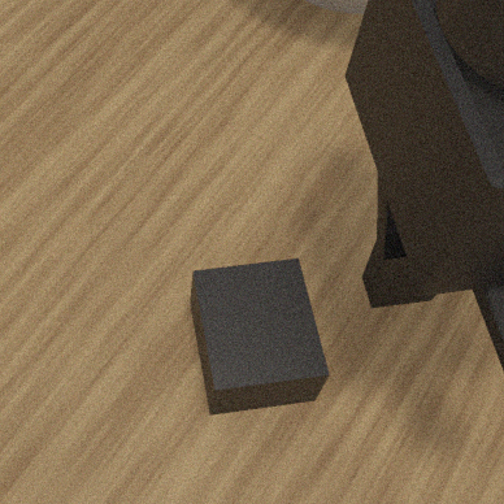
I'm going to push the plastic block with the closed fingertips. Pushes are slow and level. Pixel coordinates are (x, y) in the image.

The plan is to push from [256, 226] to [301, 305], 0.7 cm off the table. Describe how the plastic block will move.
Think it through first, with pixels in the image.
In the image, it goes mostly down.
The center of mass is at [254, 336]. Projected to the push's height, it's at [252, 342].
The push's line passes right of the center of mass.
Pushing down, right of the center of mass, turns it clockwise.
Answer: It slides, and turns clockwise by about 20° (seen from above).
